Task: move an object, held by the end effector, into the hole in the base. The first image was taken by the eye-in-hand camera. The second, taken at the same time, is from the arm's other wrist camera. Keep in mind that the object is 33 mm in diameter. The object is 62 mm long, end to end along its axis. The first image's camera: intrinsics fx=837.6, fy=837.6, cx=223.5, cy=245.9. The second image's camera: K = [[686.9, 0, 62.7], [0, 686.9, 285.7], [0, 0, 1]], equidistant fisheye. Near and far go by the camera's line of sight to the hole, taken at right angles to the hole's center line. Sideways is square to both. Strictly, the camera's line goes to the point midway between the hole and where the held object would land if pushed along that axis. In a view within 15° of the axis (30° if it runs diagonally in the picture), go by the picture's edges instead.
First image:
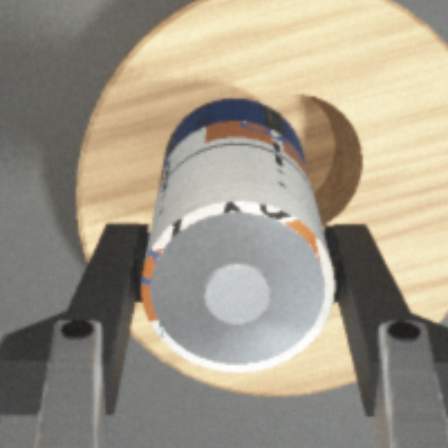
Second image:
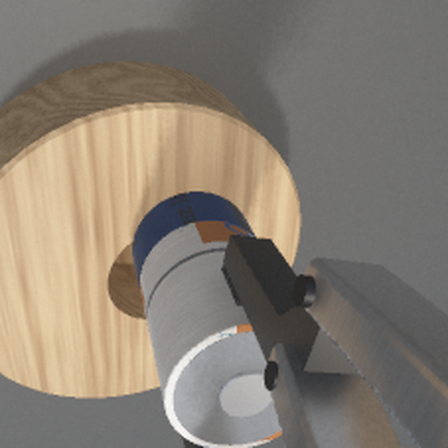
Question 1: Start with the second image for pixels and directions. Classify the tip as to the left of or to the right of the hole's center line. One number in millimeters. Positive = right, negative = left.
10.7

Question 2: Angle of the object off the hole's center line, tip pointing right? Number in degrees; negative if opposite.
5

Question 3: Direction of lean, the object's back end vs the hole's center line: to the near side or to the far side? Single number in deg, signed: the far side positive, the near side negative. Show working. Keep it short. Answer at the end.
If it were straight, the object would be seen about 42° from end-on
It's seen about 30° from end-on
Its back end leans 42 - 30 = 12° to the near side, so its tip points to the far side
Final answer: -12

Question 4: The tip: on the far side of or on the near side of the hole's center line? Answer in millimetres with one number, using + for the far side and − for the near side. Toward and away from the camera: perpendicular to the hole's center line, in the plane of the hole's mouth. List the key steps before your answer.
The second image: tip at (192, 246), hole at (164, 275)
The first image: tip at (234, 165), hole at (294, 165)
Let g be the gap along the axis, d the offset away from the second image's camera, and s the offset to the right in the second image
s ≈ 10.7 mm
In the second image it looks -3.5 mm out along the axis: 0.69 g + 0.73 d - 0.03 s = -3.5
In the first image it looks 8.8 mm across the axis (down is positive): -0.96 d - 0.26 s = 8.8
Solving: g = 8.2 mm, d = -12.1 mm
Final answer: -12.1
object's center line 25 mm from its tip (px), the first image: (235, 208)
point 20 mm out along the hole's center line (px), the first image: (311, 179)
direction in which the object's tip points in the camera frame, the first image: [0.00, -0.44, 0.90]
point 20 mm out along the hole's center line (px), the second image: (187, 320)
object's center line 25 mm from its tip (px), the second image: (210, 295)
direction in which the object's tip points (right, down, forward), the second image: [-0.02, -0.52, 0.85]
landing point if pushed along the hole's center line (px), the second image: (182, 229)
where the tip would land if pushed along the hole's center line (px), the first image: (229, 160)
